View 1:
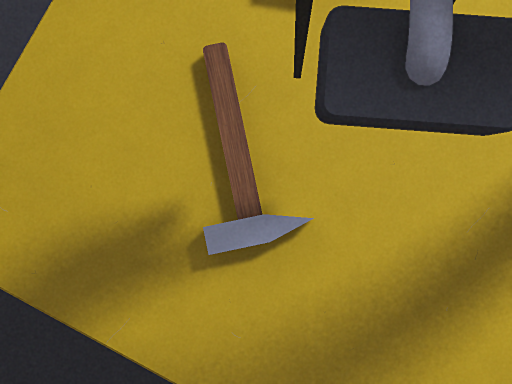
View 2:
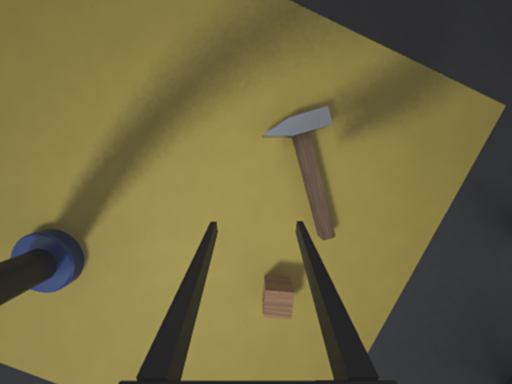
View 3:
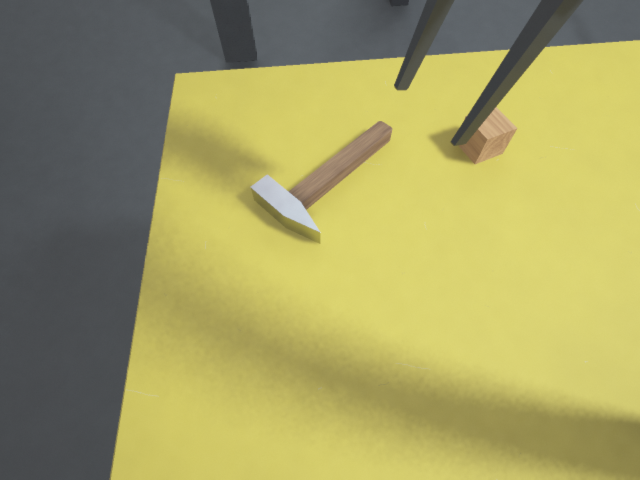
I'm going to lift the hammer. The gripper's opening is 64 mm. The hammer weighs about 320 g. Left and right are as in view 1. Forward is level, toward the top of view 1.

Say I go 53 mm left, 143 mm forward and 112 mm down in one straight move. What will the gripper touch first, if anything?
The wooden cube
